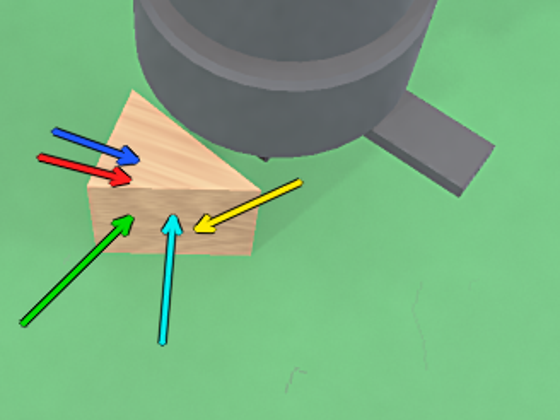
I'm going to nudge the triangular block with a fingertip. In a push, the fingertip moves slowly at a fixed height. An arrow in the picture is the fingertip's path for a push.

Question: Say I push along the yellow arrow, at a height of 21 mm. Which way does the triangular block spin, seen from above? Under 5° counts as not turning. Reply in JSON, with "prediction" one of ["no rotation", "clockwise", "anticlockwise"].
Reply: {"prediction": "clockwise"}
